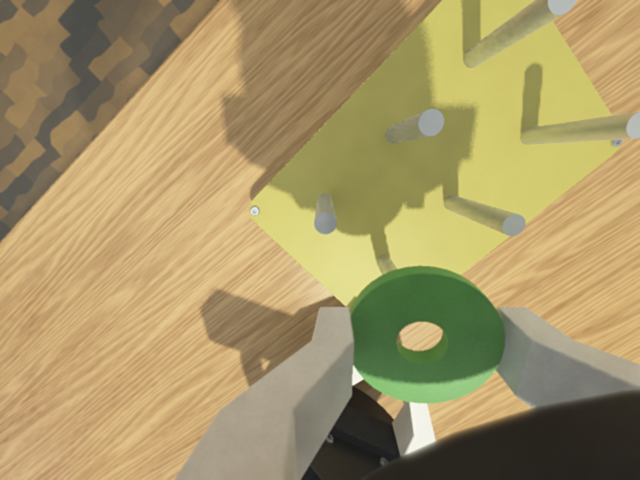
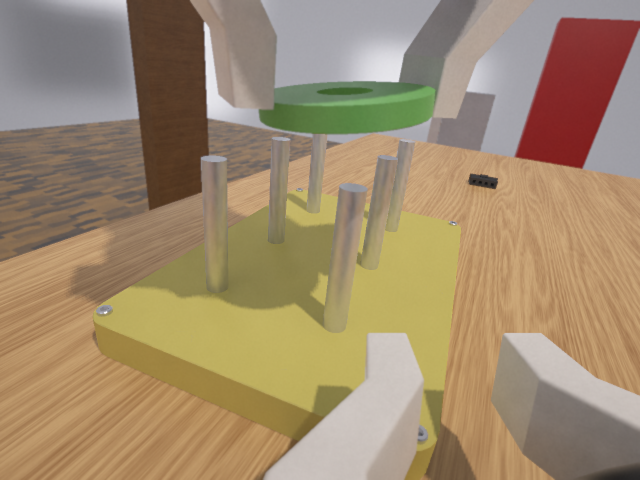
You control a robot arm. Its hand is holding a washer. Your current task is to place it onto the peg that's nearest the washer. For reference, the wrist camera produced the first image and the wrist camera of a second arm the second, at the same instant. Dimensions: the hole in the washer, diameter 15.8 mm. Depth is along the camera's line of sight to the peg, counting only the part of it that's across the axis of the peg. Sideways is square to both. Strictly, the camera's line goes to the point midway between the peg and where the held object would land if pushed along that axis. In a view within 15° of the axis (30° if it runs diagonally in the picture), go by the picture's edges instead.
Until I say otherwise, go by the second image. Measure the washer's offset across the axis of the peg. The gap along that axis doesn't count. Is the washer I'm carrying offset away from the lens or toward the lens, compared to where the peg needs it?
It's offset away from the lens.

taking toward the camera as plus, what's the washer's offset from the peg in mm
-1.1 mm

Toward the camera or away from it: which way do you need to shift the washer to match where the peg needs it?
Toward

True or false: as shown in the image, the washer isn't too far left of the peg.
False

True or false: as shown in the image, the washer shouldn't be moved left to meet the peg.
True

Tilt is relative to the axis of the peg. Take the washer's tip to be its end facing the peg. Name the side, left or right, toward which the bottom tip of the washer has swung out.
right

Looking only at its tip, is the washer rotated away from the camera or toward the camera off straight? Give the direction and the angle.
Away from the camera, 4°

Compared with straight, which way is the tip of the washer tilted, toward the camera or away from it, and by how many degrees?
Away from the camera, 4°
